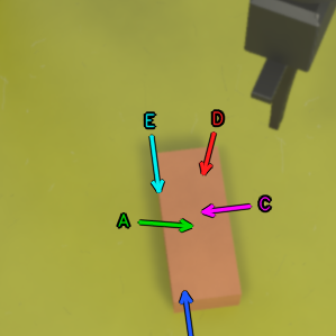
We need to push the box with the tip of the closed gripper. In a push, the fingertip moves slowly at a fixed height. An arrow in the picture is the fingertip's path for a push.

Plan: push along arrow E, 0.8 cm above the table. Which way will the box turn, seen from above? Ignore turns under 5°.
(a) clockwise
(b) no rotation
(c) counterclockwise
c
